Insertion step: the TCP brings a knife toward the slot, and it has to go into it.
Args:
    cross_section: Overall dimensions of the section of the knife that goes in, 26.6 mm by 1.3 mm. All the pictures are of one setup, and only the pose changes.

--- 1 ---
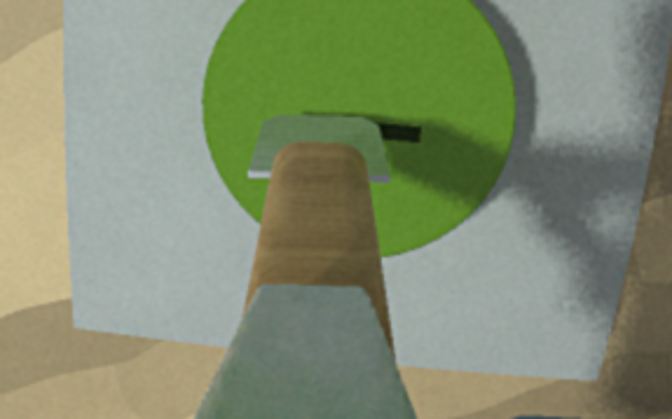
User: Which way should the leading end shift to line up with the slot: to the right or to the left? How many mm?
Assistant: 10 mm right
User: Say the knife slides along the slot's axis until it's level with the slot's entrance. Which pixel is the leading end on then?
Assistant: (323, 106)
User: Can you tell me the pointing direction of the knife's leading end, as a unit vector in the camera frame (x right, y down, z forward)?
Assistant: [0.05, -0.38, 0.93]

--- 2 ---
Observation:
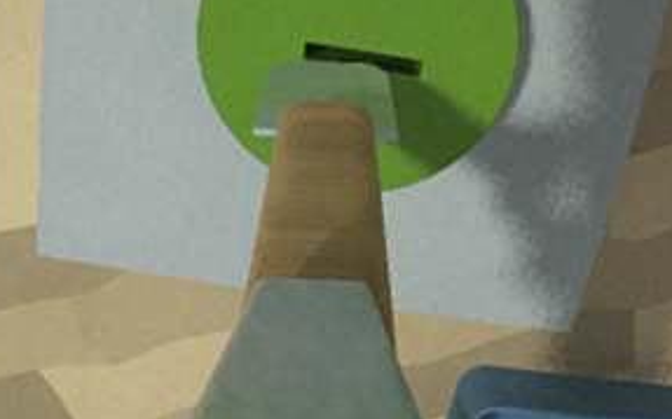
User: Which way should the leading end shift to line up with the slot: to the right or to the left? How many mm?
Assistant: 9 mm right
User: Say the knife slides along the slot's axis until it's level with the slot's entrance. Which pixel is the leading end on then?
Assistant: (328, 54)
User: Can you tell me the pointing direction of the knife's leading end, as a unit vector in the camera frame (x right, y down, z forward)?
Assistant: [0.06, -0.47, 0.88]

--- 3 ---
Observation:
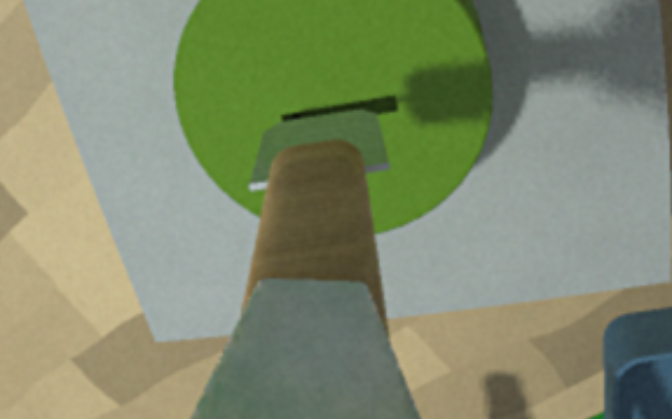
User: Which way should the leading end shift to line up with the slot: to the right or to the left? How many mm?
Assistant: 4 mm right
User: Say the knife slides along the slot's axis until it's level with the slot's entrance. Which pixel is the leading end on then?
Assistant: (324, 104)
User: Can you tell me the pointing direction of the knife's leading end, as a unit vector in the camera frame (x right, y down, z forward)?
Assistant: [0.05, -0.38, 0.93]

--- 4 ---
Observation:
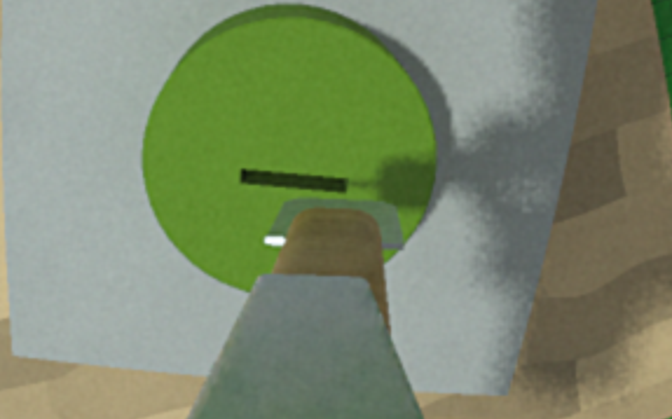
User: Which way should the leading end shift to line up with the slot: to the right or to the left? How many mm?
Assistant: 11 mm left
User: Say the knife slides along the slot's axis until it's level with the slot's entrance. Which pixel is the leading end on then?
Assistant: (334, 172)
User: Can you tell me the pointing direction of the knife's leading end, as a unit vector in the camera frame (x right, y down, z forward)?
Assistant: [0.10, -0.21, 0.97]

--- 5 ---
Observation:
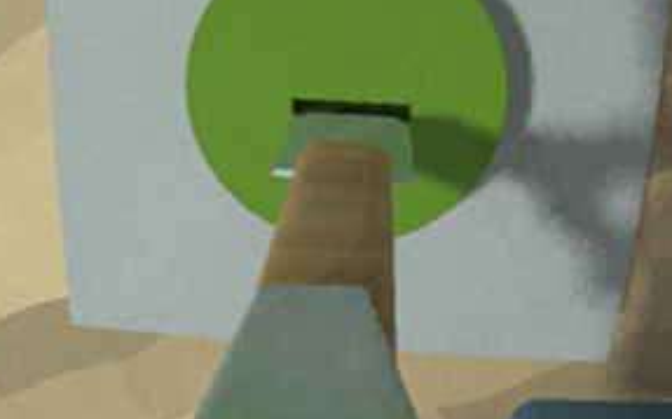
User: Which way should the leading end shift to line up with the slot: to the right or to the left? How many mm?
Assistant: 0 mm
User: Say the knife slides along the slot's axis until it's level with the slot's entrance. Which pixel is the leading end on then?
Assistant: (353, 110)
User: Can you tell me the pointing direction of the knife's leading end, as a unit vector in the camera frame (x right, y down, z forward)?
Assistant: [0.12, -0.38, 0.92]

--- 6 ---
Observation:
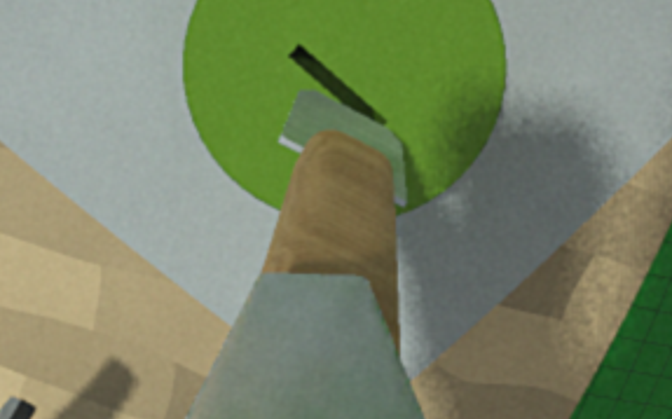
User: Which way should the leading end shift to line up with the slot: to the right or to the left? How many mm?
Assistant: 3 mm left
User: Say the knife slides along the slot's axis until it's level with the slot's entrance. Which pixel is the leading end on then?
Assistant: (350, 103)
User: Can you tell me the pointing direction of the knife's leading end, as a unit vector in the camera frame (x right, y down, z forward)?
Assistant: [0.11, -0.39, 0.91]

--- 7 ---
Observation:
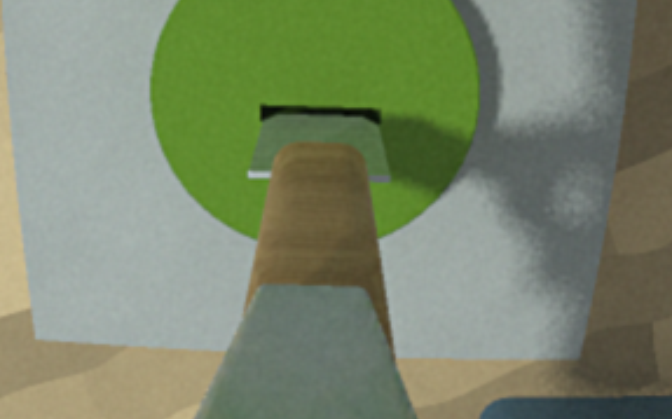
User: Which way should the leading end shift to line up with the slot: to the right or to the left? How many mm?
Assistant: 0 mm
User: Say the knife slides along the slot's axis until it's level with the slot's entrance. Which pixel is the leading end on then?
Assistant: (320, 115)
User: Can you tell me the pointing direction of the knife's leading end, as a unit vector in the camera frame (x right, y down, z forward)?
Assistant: [0.05, -0.38, 0.93]

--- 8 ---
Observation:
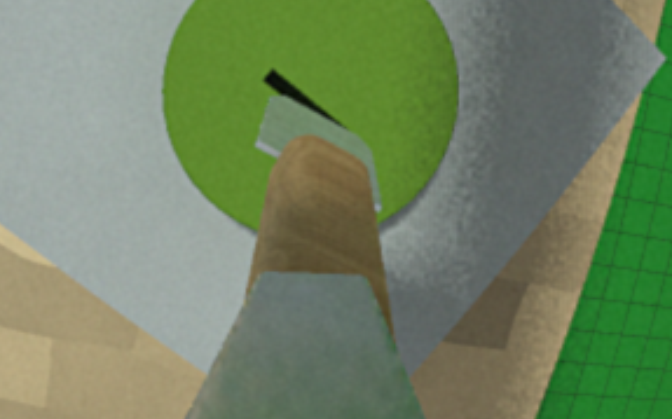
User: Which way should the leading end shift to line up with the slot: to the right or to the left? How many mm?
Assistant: 0 mm
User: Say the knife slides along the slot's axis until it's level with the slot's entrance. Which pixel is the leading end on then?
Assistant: (308, 109)
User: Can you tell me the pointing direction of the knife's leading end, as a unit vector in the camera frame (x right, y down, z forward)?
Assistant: [0.05, -0.38, 0.93]
